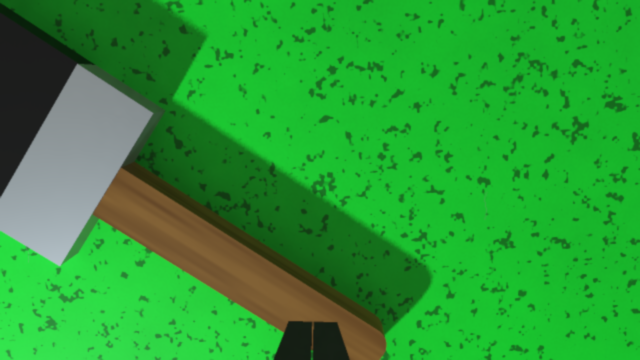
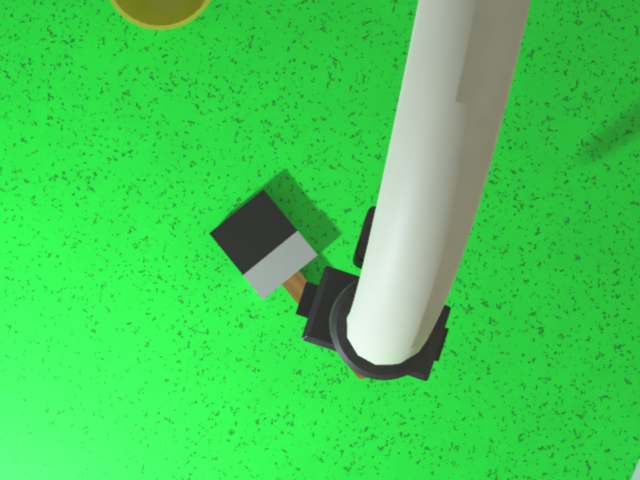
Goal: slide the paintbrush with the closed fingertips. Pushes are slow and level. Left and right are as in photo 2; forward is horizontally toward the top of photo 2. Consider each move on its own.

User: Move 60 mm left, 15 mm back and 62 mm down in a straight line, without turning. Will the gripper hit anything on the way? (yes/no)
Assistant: no

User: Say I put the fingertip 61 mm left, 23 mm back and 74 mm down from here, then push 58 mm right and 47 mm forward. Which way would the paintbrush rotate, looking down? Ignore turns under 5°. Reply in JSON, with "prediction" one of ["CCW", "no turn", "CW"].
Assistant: {"prediction": "CCW"}

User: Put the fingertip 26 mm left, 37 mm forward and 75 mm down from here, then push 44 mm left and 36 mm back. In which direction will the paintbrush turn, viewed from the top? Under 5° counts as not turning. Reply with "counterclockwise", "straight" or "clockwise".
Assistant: clockwise

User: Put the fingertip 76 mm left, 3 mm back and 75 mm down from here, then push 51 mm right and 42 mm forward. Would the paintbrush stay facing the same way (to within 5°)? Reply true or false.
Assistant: false

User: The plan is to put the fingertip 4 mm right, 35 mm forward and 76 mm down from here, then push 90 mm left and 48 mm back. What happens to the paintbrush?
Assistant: It slides, and turns clockwise by about 45° (seen from above).

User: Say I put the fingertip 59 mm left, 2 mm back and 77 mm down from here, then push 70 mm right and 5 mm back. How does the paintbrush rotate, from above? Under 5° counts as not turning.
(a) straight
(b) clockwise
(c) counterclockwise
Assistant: c

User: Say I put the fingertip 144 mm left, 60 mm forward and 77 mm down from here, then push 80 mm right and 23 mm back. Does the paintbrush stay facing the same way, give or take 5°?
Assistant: No.

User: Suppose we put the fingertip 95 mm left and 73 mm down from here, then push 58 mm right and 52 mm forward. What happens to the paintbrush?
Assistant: It slides, and turns counterclockwise by about 20° (seen from above).

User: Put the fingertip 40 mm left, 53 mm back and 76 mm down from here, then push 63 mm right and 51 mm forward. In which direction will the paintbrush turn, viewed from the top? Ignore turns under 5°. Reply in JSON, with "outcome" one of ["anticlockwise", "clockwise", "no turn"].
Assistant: {"outcome": "anticlockwise"}

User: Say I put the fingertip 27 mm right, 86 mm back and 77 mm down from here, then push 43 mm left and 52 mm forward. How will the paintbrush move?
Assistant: It slides along with almost no turn.

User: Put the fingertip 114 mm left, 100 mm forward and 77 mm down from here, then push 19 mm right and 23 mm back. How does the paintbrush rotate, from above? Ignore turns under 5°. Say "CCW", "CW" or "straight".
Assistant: straight

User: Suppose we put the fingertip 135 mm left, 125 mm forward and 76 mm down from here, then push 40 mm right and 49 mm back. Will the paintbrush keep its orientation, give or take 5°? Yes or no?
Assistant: Yes

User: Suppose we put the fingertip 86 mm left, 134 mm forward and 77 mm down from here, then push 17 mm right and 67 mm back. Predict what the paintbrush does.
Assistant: It slides along with almost no turn.
